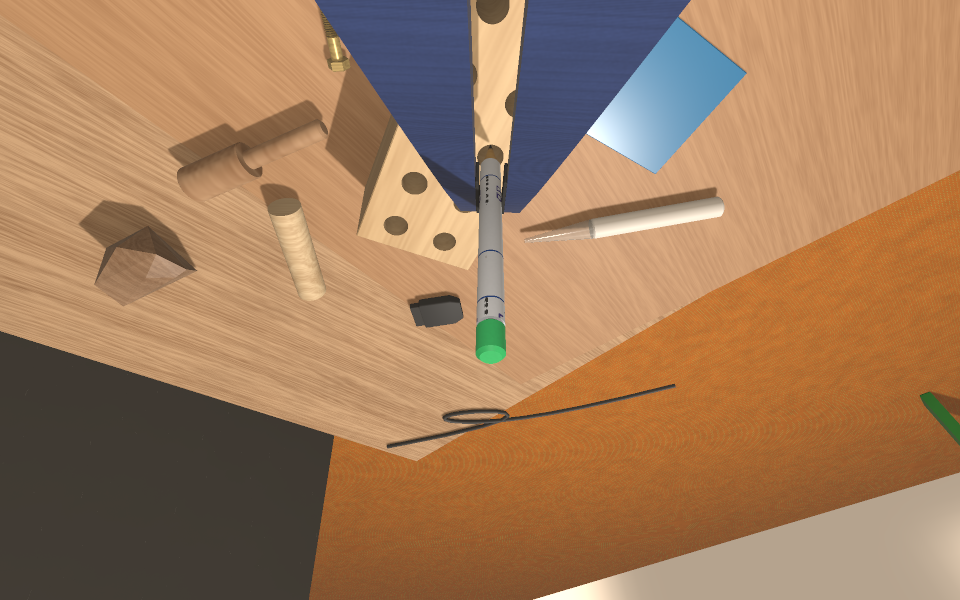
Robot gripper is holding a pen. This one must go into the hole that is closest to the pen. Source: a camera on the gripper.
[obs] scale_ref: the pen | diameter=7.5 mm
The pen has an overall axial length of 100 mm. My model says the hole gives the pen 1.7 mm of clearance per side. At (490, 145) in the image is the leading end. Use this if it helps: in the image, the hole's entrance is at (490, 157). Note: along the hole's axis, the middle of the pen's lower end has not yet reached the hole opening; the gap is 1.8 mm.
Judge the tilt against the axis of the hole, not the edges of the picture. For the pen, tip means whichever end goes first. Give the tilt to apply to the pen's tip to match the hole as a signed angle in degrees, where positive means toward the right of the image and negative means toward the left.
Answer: -6°

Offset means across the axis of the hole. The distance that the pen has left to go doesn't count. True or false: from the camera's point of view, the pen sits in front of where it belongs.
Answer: True

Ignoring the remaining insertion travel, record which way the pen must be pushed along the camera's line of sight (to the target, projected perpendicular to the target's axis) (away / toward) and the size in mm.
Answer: Away, 6 mm

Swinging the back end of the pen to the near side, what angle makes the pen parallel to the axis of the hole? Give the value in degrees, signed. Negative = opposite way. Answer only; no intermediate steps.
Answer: +1

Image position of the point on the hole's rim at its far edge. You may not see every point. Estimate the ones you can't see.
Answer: (492, 168)

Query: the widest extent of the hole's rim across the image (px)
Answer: 27 px

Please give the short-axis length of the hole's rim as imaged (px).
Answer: 24 px

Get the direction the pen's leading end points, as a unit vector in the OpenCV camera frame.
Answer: [0.00, -0.74, 0.67]

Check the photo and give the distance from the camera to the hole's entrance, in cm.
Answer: 19.0 cm

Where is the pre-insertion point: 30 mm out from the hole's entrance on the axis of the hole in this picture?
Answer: (498, 198)

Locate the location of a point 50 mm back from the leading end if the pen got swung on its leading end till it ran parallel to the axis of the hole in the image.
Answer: (505, 221)

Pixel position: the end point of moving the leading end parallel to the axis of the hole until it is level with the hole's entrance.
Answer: (489, 143)
